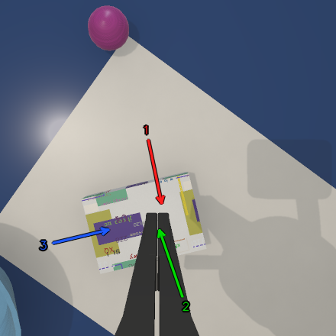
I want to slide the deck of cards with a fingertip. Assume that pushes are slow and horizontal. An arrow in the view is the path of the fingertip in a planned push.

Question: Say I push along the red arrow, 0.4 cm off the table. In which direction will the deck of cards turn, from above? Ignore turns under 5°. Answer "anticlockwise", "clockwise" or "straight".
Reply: clockwise
